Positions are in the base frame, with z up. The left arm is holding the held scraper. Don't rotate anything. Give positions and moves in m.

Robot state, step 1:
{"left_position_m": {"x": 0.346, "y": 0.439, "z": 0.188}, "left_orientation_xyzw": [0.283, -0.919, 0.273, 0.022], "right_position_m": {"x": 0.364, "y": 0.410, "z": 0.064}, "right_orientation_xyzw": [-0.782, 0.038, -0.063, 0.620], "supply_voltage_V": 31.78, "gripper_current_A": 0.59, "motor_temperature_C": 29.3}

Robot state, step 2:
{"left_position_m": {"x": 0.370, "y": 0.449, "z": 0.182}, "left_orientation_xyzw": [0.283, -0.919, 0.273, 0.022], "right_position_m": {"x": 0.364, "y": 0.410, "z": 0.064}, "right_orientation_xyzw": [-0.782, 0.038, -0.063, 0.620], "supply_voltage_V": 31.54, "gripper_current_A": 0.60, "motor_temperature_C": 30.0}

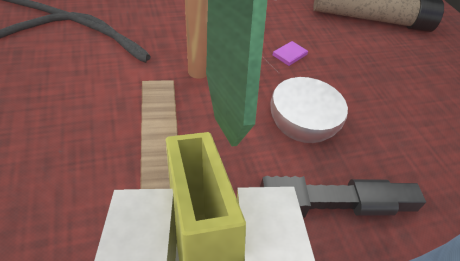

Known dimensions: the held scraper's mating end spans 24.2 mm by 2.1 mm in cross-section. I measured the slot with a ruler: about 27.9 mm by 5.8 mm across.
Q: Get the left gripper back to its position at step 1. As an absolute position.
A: {"x": 0.346, "y": 0.439, "z": 0.188}
